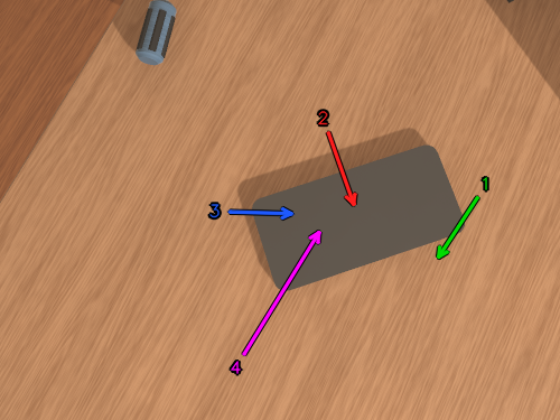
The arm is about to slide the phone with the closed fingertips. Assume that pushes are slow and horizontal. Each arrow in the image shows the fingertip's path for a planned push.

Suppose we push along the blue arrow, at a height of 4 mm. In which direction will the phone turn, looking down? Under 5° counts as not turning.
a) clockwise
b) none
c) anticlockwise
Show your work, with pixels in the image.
The push goes from [230, 211] to [291, 213].
In the image, it goes mostly right.
The center of mass is at [357, 216].
The push's line passes through the center of mass.
Pushing right, through the center of mass, slides it with almost no turn.
Answer: b
